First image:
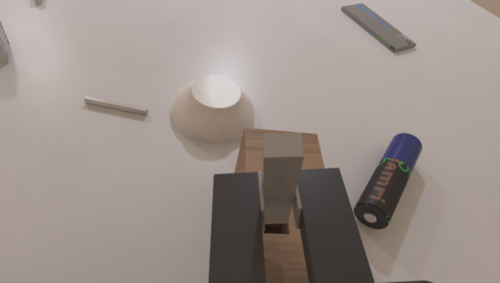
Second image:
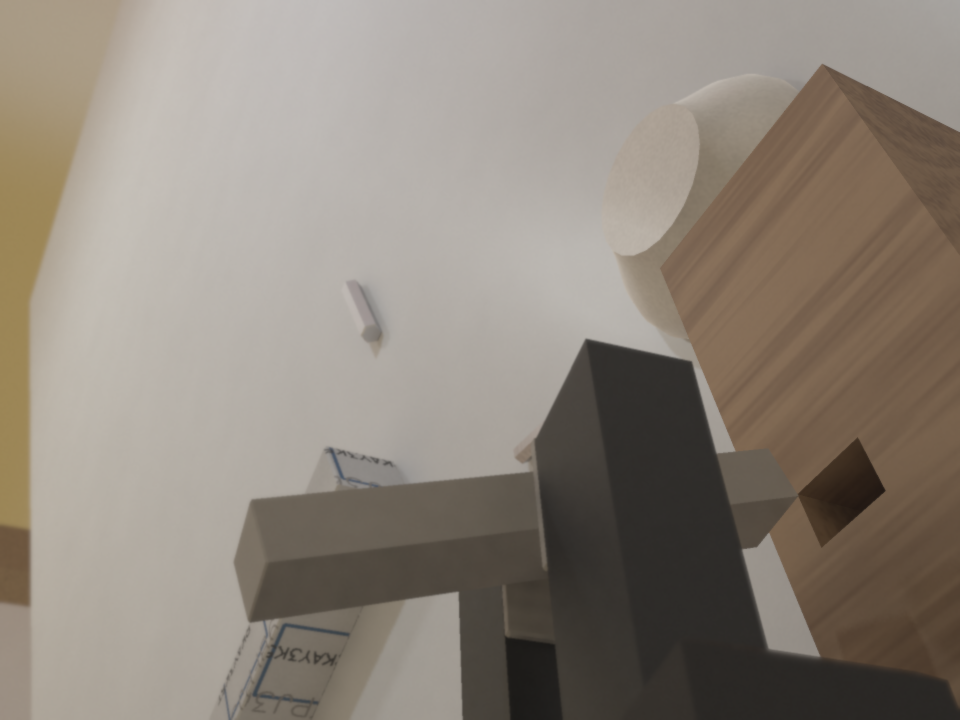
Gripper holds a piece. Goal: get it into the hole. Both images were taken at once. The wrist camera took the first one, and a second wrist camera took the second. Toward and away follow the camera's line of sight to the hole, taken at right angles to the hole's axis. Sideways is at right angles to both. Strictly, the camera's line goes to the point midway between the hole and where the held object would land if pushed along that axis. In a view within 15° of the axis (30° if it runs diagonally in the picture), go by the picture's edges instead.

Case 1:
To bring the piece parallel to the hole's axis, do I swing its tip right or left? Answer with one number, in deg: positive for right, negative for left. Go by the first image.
-5
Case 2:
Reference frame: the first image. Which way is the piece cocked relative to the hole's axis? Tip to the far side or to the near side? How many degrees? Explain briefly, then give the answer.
Tip at (274, 215)
50 mm back along its center line: (282, 151)
If it were straight, that would be at (318, 116)
The difference has a component of 40.8 px to the near side
At about 2.95 px/mm, that's 40.8 / 2.95 = 13.8 mm
Its back end leans asin(13.8 / 50) = 16° that way, so its tip points to the far side
Answer: 16° to the far side
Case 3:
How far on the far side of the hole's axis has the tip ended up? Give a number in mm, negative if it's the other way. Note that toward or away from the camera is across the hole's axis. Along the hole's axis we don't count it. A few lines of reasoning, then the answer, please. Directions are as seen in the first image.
The first image: tip at (274, 215), hole at (275, 224)
The second image: tip at (763, 498), hole at (839, 492)
Let g be the gap along the axis, d the offset away from the first image's camera, and s the offset to the right in the first image
s ≈ -1.8 mm
In the first image it looks 2.8 mm out along the axis: 0.51 g + 0.86 d + 0.01 s = 2.8
In the second image it looks 6.9 mm out along the axis: 0.71 g + 0.27 d - 0.65 s = 6.9
Solving: g = 8.8 mm, d = -1.9 mm
Answer: -1.9
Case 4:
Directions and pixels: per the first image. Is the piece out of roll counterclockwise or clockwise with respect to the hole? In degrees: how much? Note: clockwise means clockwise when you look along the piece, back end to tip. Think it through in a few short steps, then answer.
Across its tip, its midline runs from (262, 215) to (287, 215)
Matched to the hole, that would run from (262, 215) to (287, 215)
So it's rolled about 0°
Answer: 0°
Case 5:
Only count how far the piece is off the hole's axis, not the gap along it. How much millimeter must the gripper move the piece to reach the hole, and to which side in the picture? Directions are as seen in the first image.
1.8 mm to the right
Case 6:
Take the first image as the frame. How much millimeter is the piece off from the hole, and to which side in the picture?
1.8 mm to the left
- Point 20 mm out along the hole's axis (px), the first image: (289, 196)
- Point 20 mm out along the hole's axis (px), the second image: (690, 451)
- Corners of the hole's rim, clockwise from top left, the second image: (797, 494), (857, 436), (885, 490), (821, 548)
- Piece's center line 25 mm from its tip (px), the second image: (552, 524)
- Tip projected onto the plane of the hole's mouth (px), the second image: (827, 514)
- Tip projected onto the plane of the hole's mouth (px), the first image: (269, 227)
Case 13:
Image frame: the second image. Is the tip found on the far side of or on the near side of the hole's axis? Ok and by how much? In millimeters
0.9 mm to the far side
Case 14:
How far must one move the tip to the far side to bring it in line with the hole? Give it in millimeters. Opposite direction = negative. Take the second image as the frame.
-0.9
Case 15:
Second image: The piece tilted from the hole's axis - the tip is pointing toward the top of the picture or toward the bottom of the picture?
Up
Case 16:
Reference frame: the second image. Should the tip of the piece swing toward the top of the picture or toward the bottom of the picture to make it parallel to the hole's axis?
Down
